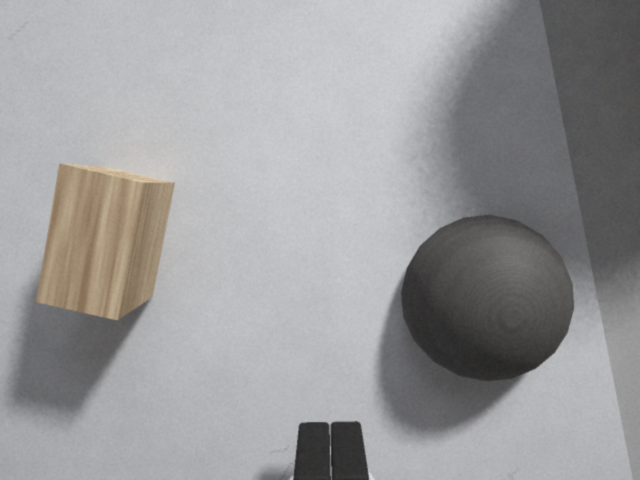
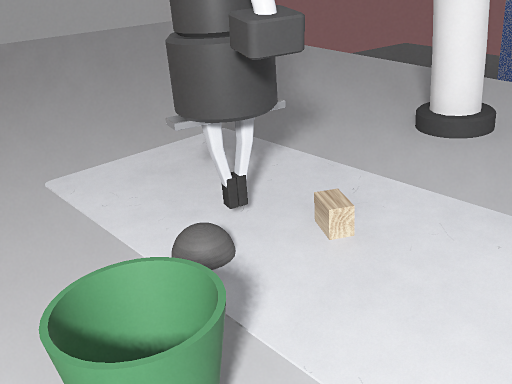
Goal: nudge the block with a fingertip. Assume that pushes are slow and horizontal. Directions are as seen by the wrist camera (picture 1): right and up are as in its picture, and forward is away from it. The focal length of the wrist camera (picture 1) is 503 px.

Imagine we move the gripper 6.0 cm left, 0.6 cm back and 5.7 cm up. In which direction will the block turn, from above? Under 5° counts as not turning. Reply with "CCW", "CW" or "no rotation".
CW

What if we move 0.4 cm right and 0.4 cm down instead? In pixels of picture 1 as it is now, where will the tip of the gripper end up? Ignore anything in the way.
[344, 457]

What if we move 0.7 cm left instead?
[306, 444]

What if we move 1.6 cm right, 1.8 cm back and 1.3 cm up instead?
[397, 419]
